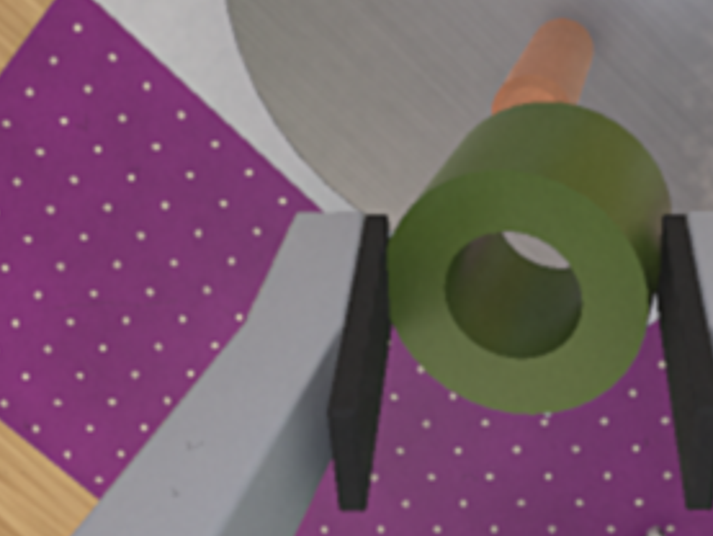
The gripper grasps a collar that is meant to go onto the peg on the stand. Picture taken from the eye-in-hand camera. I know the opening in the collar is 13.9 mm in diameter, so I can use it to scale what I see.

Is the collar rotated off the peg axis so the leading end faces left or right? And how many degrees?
Right, 7°
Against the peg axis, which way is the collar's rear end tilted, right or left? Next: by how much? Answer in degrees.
Left, 7°
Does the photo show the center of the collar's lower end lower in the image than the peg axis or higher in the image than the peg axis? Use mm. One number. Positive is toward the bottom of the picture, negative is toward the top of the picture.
1
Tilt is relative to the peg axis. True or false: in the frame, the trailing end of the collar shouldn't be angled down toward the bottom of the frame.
True
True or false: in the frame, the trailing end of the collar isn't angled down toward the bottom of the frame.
False
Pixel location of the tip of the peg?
[530, 116]
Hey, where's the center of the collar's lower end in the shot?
[555, 212]
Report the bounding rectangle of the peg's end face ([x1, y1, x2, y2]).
[500, 87, 560, 146]
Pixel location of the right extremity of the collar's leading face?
[672, 221]
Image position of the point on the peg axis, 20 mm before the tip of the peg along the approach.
[513, 151]
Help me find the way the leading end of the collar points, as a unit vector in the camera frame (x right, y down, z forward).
[0.22, -0.35, 0.91]
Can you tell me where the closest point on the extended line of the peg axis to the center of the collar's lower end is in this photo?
[488, 204]
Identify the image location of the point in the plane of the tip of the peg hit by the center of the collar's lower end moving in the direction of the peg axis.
[581, 122]
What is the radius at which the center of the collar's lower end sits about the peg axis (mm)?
8 mm
